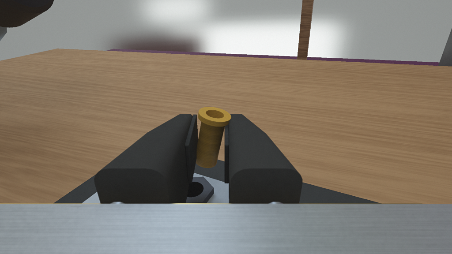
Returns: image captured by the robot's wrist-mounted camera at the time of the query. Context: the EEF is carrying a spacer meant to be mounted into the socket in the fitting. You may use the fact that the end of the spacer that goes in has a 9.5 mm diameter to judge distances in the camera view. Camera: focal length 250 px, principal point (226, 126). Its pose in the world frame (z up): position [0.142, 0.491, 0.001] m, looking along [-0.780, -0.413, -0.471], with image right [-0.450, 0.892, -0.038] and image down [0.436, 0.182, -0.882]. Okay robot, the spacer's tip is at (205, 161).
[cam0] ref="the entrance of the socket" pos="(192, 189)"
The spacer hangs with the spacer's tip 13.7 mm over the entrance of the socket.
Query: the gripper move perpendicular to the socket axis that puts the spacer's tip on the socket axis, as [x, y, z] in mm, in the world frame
[4.8, -5.3, 0.0]
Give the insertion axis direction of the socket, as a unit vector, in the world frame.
[0.00, 0.00, -1.00]
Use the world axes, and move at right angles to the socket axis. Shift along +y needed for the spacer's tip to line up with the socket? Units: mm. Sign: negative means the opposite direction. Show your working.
Move right ≈ -7.1 mm, along [-0.59, 0.81, 0.00]
Move to the far side ≈ -0.8 mm, along [-0.81, -0.59, 0.00]
y: -7.1 × 0.81 + -0.8 × -0.59 = -5.3 mm
So: -5.3
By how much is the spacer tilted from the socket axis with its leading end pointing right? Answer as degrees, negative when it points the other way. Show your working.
Leading end at (205, 161)
20 mm back along its center line: (213, 119)
If it were straight, that would be at (201, 119)
The difference has a component of 11.8 px right
At about 2.57 px/mm, that's 11.8 / 2.57 = 4.6 mm
Its rear end leans asin(4.6 / 20) = 13° that way, so its leading end points left
So: -13
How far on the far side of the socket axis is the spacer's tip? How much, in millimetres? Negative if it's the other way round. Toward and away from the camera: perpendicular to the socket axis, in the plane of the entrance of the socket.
+0.8
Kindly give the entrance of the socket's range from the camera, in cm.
11.6 cm
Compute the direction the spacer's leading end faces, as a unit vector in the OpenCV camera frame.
[-0.19, 0.87, 0.45]
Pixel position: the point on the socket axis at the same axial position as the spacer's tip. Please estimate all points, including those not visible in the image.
(189, 164)
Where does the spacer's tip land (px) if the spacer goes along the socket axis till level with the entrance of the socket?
(208, 185)
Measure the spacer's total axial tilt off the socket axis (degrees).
13
